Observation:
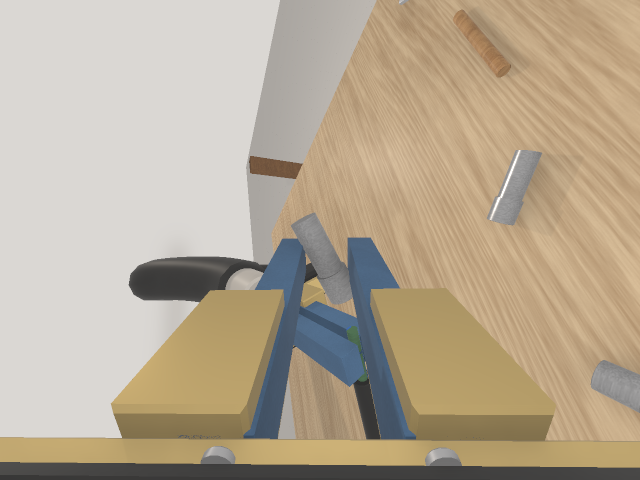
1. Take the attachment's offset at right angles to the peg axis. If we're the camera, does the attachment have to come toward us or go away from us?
away from us

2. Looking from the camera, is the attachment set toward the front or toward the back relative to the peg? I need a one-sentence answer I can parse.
It is set toward the front.

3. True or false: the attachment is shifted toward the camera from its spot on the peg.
True

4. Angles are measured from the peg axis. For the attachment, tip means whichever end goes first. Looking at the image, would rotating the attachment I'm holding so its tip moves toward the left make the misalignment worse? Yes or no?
No

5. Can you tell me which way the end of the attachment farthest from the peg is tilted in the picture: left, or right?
Left

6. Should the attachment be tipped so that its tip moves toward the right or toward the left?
Its tip should move toward the left.
